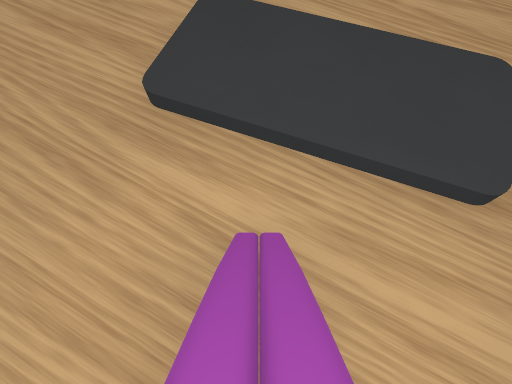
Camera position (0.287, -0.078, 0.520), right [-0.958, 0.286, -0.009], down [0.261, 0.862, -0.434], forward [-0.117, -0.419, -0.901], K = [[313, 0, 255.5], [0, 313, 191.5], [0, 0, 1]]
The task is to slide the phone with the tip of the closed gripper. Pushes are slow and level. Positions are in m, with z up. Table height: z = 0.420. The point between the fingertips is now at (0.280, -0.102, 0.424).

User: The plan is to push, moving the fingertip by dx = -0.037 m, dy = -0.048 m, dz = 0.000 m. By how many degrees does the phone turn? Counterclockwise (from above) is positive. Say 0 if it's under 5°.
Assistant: 0

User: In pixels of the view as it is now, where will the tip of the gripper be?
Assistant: (314, 108)

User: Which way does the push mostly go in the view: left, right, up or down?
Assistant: up
